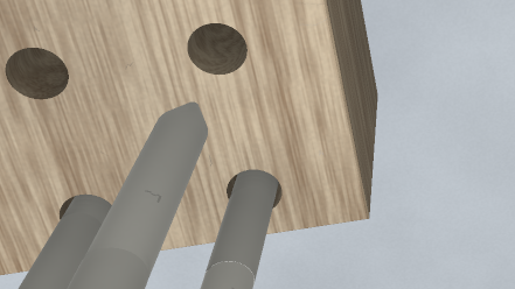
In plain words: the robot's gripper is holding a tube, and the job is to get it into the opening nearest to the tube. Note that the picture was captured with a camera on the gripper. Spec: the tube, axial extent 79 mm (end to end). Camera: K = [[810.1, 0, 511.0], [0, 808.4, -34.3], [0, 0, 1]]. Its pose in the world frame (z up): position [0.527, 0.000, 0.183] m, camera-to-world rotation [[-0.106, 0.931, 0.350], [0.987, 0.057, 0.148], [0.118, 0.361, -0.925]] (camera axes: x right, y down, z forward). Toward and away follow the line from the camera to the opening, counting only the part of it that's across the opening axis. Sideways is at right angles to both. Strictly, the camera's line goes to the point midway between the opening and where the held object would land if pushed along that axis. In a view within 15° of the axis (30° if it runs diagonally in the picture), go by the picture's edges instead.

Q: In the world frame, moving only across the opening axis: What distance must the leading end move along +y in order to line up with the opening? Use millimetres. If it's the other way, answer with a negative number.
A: 2
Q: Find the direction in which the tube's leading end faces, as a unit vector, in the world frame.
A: [0.00, 0.00, -1.00]
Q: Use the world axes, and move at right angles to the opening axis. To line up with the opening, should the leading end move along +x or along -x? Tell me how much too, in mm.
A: 5 mm -x
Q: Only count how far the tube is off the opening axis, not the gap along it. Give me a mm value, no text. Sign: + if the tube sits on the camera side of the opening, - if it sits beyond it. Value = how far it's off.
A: -6
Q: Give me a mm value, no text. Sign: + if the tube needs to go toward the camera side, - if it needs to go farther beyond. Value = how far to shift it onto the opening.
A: 6
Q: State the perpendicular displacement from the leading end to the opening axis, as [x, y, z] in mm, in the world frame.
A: [-5.3, 1.8, 0.0]
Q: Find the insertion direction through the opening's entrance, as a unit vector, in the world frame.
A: [0.00, 0.00, -1.00]
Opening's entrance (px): [217, 49]
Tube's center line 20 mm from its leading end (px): [158, 179]
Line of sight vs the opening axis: 29°
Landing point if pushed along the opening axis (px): [207, 75]
